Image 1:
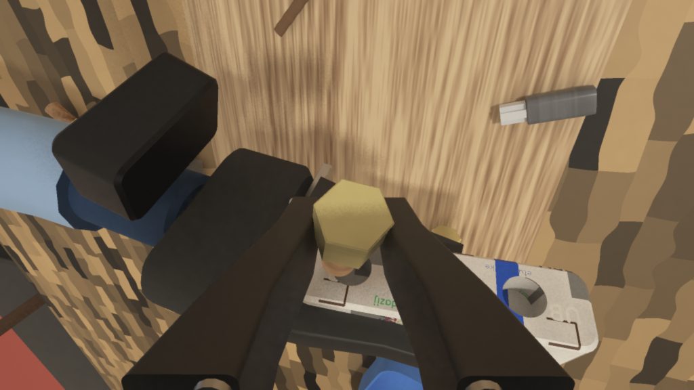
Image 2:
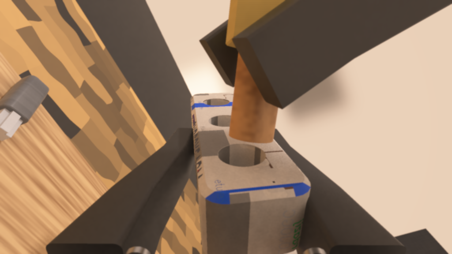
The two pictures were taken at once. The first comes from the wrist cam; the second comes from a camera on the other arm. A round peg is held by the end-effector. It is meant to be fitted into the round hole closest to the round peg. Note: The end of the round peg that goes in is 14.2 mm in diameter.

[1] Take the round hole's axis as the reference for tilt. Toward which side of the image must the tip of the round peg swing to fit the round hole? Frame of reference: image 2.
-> Right
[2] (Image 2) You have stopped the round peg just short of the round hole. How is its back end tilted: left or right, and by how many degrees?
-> Right, 5.0°
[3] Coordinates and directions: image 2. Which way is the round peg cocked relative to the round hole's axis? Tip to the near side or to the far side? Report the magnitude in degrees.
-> 12.1° to the near side
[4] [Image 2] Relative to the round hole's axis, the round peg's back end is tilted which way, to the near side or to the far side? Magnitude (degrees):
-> 12.1° to the far side
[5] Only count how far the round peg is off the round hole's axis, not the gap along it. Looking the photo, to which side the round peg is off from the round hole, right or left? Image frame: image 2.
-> Right
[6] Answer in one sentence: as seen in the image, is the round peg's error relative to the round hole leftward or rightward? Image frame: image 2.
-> Its error is rightward.
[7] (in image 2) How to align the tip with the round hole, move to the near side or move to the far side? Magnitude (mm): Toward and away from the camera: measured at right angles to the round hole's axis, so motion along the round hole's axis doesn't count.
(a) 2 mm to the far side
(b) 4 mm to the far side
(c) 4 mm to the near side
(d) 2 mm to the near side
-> b
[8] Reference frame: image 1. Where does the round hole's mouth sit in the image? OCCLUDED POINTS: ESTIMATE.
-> (351, 266)
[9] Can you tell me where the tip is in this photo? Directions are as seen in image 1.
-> (338, 259)
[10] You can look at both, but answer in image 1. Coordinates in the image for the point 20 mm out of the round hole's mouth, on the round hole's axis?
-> (350, 244)
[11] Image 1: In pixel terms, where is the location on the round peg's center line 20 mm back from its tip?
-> (344, 242)
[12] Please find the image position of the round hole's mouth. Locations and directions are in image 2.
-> (241, 154)
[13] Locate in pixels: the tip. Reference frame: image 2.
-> (250, 137)
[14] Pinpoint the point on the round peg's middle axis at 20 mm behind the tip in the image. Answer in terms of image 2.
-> (259, 73)
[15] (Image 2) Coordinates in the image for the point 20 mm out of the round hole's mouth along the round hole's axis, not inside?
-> (243, 98)
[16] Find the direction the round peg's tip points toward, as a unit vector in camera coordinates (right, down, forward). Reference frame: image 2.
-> [-0.11, 0.98, 0.18]
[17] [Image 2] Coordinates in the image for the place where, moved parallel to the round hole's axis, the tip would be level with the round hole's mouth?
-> (249, 160)
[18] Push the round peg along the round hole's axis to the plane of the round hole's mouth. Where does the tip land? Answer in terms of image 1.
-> (339, 268)
